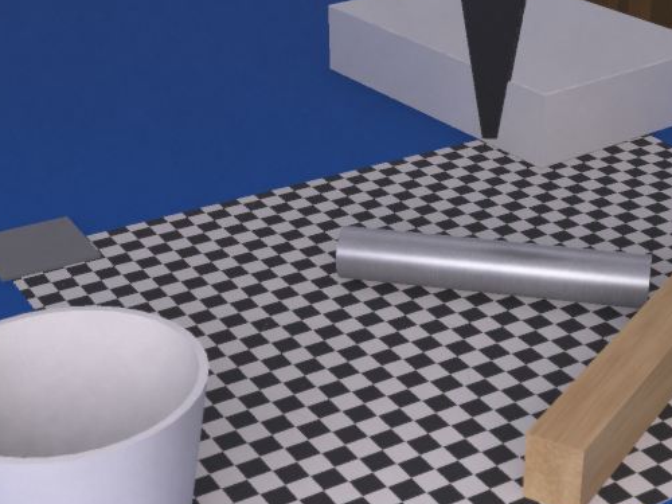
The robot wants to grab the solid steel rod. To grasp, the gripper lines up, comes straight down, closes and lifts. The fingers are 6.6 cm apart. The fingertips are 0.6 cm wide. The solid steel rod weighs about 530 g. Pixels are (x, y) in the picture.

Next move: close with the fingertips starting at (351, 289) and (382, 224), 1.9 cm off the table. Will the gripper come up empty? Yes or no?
Yes
